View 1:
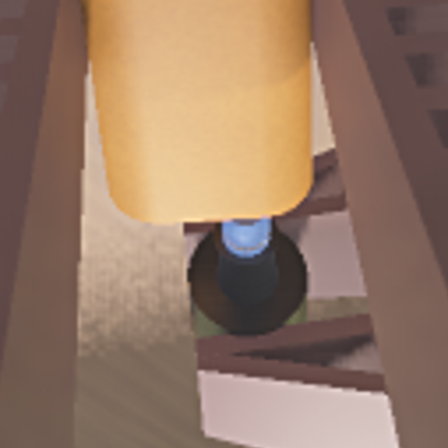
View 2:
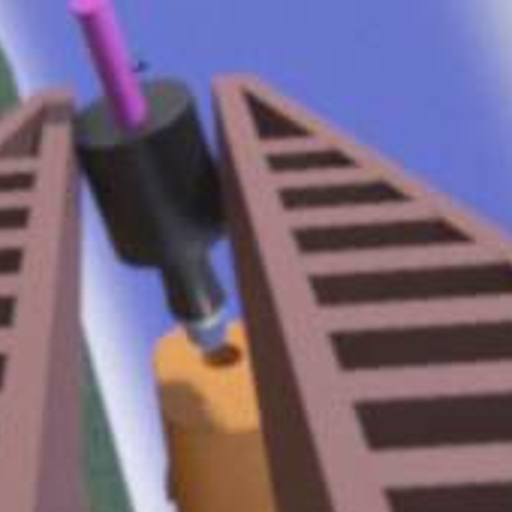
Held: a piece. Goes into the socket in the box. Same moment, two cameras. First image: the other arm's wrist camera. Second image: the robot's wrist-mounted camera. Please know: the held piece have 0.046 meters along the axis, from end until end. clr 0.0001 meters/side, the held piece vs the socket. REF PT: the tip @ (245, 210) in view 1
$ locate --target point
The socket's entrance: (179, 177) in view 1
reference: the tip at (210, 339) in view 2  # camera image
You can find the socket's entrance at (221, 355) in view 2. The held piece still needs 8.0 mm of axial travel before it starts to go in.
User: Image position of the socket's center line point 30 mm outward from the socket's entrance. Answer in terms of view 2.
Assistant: (195, 151)
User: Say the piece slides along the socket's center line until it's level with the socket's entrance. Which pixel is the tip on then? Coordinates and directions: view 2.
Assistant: (217, 391)
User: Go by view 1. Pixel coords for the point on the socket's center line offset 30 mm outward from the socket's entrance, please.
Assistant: (194, 339)
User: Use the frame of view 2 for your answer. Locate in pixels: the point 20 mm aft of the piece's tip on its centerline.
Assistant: (161, 203)
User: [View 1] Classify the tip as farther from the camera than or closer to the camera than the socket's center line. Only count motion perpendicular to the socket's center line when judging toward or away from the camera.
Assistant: farther
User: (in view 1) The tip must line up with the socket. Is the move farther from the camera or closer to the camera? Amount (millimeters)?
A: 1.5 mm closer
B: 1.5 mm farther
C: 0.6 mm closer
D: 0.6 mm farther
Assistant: A
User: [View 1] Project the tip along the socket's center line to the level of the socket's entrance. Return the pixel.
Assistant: (242, 162)
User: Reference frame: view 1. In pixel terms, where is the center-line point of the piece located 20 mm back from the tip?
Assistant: (247, 290)
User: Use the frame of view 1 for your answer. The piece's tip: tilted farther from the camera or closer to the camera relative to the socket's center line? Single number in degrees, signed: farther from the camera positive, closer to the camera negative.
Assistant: -10
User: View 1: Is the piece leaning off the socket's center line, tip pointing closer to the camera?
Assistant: yes
